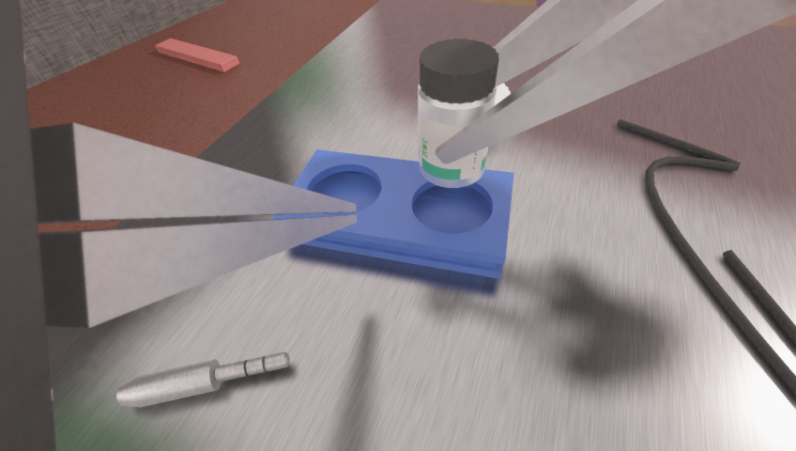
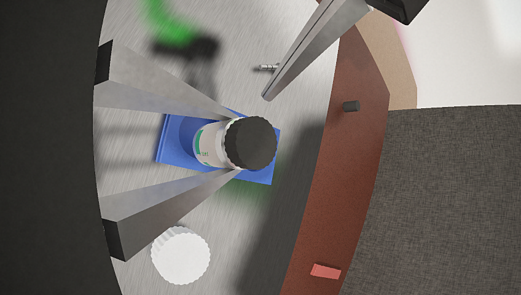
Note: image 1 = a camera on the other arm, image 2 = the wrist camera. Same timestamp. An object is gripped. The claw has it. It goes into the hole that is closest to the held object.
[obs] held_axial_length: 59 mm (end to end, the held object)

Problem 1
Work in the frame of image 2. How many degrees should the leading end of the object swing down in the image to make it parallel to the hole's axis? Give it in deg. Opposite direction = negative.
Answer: -1
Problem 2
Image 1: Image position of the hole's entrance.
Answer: (451, 203)
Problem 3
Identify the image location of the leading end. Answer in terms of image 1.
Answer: (451, 168)
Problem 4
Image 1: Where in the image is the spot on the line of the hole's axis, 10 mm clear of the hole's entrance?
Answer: (452, 189)
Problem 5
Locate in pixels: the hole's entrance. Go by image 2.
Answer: (201, 134)
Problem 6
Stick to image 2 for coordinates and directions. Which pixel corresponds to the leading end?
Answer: (210, 145)
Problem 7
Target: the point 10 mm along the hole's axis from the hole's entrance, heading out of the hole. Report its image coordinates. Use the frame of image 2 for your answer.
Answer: (207, 133)
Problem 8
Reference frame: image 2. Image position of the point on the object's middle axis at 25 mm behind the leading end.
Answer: (227, 144)
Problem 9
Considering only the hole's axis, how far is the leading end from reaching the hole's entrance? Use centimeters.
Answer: 1.57 cm
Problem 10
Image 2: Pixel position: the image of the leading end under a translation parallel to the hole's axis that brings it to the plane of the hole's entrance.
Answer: (202, 145)
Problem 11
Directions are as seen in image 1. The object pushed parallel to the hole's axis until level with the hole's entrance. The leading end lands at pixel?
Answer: (450, 191)
